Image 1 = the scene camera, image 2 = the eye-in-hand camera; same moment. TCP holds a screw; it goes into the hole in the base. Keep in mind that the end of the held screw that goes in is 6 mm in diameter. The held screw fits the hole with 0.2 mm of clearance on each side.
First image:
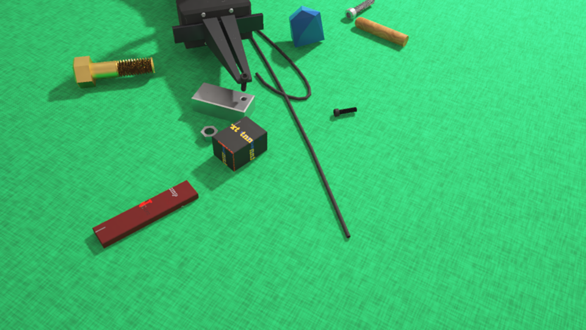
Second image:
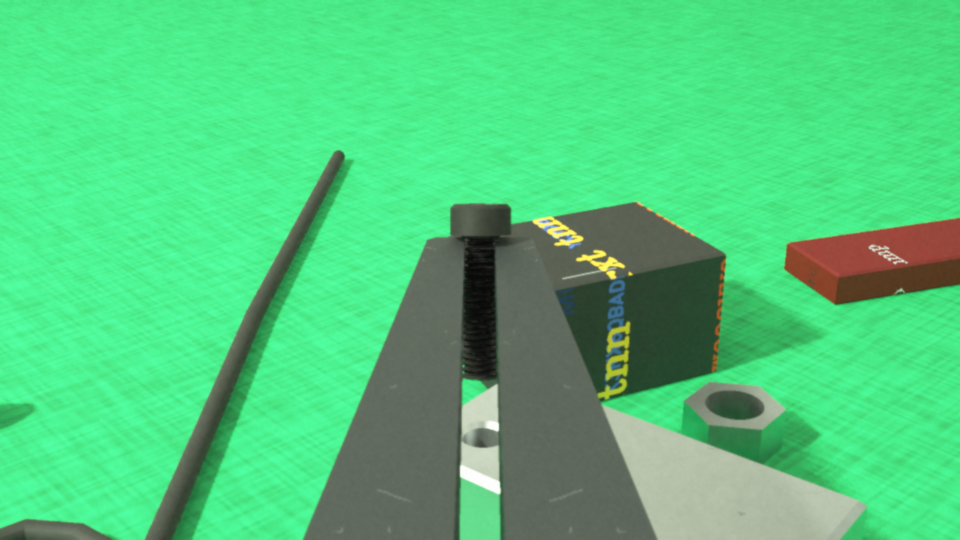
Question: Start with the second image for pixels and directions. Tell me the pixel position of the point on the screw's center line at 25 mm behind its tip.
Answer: (480, 213)
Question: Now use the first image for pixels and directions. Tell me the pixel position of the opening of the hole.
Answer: (243, 98)
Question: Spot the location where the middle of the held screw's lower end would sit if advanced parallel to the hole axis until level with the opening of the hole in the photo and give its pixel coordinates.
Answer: (243, 97)
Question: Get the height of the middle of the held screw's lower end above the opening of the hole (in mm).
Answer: 11.2 mm
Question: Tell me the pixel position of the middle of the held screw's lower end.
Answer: (243, 89)
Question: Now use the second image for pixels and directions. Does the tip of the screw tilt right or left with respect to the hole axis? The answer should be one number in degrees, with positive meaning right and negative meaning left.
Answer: -0.3
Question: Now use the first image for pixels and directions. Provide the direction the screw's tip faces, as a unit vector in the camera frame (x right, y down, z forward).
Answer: [-0.14, 0.40, 0.91]
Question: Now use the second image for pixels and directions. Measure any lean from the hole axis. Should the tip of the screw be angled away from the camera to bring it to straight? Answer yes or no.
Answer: yes
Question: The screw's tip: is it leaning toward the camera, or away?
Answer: toward
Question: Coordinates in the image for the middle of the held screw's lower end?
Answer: (480, 377)
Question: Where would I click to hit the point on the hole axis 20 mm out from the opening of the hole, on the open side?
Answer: (483, 320)
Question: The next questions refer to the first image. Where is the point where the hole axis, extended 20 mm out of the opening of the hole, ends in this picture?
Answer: (243, 84)
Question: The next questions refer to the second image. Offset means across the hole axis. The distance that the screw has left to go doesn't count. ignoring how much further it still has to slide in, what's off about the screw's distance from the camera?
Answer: it's too close
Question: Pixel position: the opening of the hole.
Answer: (483, 434)
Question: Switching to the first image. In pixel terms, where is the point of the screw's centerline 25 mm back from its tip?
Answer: (244, 76)
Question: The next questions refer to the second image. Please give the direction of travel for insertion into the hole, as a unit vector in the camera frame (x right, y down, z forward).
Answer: [0.00, 0.92, 0.40]
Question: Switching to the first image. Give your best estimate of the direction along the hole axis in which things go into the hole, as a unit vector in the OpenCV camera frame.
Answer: [-0.04, 0.67, 0.74]
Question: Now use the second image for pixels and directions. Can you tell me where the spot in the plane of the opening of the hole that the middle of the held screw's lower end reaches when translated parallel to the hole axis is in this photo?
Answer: (480, 440)
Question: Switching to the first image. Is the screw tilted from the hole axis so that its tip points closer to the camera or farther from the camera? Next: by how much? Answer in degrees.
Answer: Farther, 18.9°
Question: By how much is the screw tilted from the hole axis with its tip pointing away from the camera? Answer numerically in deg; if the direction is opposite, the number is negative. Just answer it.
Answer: 18.9
